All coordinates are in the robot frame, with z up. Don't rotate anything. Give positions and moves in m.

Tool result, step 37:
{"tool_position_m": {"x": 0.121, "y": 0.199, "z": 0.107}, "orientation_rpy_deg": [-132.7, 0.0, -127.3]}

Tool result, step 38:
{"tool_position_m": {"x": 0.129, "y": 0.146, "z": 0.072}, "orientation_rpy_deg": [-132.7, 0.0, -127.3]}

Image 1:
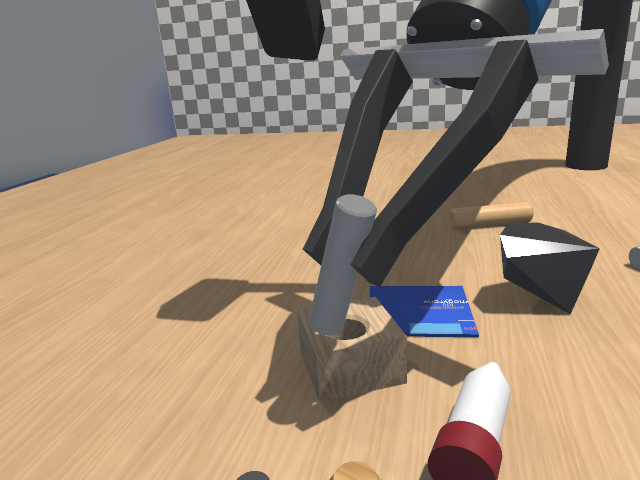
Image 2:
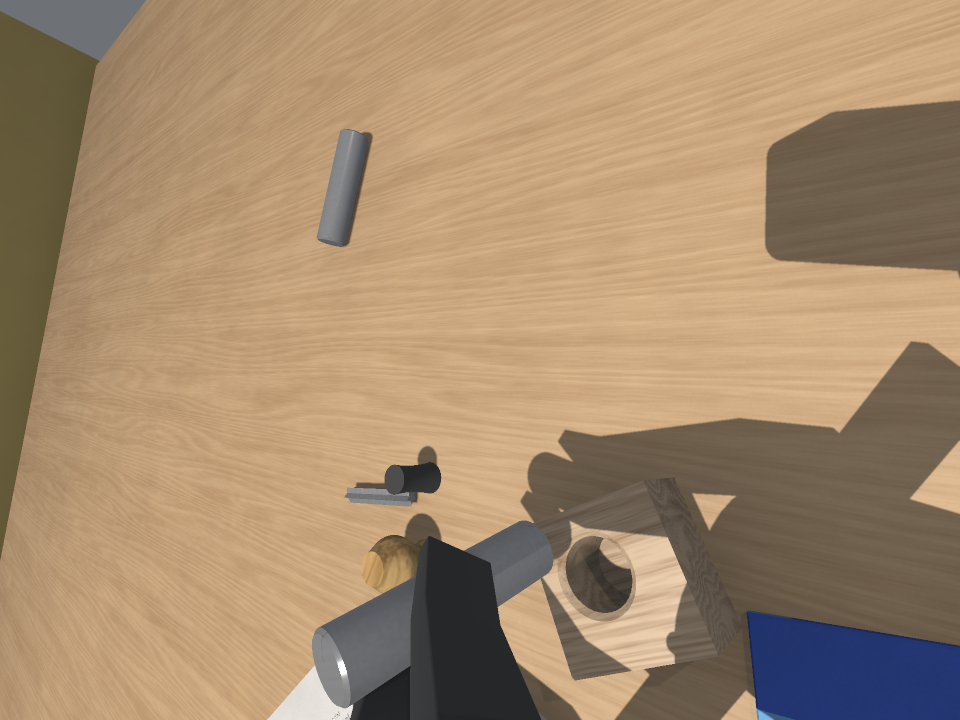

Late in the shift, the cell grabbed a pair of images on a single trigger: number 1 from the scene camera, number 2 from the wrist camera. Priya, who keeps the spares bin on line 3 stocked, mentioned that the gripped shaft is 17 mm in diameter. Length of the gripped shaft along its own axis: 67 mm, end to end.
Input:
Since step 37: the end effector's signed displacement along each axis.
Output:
{"x": 0.008, "y": -0.053, "z": -0.035}
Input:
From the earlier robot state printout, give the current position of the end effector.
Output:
{"x": 0.129, "y": 0.146, "z": 0.072}
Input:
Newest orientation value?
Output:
[-132.7, 0.0, -127.3]
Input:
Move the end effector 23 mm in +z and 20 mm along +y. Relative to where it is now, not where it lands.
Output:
{"x": 0.000, "y": 0.020, "z": 0.023}
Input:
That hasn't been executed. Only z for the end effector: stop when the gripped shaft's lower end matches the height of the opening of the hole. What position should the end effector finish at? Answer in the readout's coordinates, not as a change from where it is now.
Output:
{"x": 0.129, "y": 0.146, "z": 0.062}
